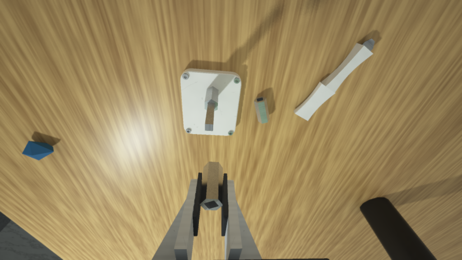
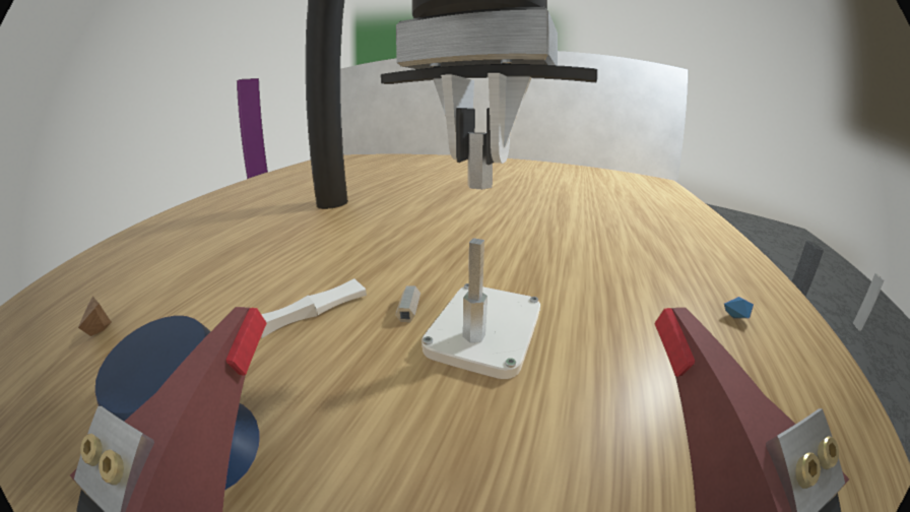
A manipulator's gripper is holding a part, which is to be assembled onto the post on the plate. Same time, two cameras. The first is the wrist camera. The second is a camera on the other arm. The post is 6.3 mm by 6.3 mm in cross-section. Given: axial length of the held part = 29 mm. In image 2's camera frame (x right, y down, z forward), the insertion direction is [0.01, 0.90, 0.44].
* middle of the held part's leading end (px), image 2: (479, 186)
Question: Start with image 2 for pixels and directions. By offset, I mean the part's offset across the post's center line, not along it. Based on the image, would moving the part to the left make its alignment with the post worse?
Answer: No
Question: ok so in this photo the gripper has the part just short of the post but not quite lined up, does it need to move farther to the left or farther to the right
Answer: farther to the left
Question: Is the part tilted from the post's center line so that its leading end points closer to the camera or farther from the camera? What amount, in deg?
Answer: 1 degree closer
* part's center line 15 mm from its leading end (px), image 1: (212, 185)
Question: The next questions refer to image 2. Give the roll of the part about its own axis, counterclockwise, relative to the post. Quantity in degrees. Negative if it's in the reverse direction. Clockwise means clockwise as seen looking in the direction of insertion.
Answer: 28
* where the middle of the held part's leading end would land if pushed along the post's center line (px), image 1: (214, 145)
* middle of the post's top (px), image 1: (208, 127)
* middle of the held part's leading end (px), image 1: (213, 167)
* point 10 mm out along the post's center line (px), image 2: (477, 222)
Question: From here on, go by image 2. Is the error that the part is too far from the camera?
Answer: Yes
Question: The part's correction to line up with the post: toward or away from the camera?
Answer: Toward
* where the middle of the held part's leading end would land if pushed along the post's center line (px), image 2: (479, 228)
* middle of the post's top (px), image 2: (476, 241)
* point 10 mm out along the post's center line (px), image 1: (208, 135)
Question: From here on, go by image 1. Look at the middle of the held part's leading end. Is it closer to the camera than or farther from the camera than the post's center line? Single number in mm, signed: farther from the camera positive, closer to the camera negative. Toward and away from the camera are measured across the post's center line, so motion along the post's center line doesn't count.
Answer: 17.5
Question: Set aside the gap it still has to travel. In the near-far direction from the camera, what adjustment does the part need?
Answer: Move it nearer the camera.
